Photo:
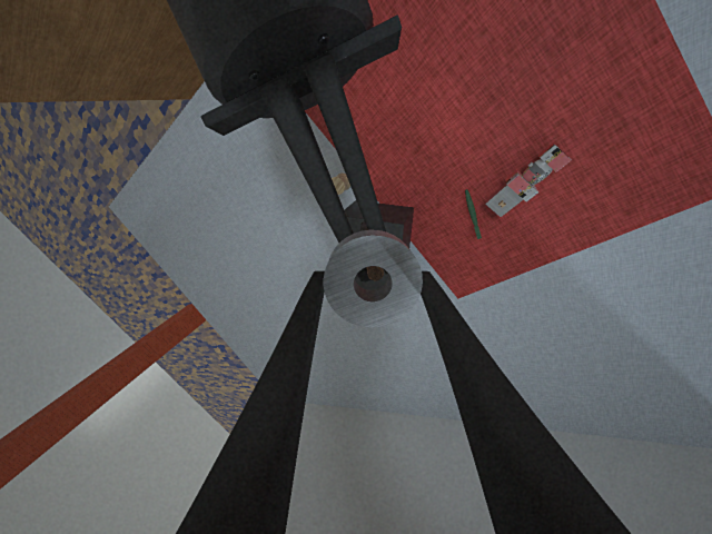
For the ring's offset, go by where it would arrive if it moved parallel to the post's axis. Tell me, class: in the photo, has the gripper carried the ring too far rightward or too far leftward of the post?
It has carried it too far leftward.

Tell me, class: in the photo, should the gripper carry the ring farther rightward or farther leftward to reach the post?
It should carry it farther rightward.

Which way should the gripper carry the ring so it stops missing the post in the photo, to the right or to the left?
It should carry it to the right.
